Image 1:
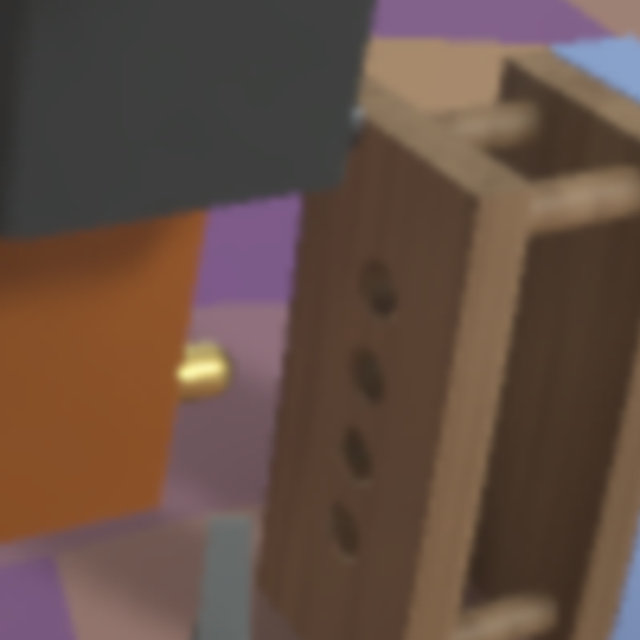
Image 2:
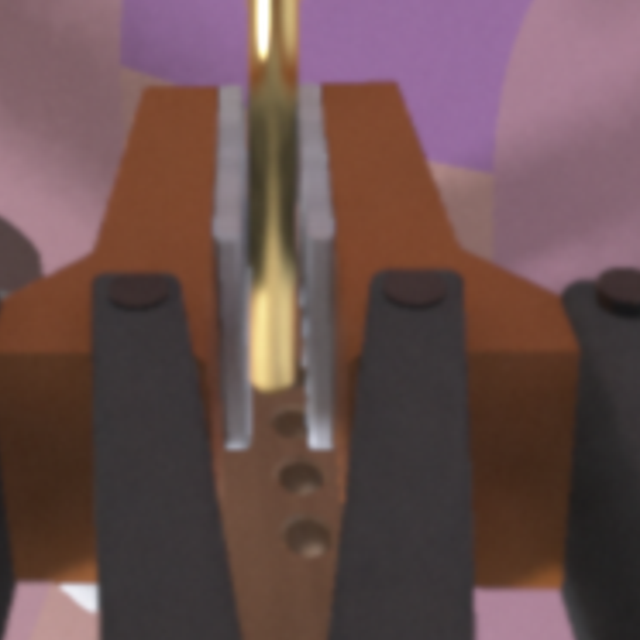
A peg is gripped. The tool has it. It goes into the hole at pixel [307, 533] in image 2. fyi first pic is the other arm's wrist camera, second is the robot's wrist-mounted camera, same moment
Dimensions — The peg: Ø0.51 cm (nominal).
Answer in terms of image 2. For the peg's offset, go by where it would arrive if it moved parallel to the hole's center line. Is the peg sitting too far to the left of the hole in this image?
Yes
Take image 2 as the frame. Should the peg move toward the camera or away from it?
toward
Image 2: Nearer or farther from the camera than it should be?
farther
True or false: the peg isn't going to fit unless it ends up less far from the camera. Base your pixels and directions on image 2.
True
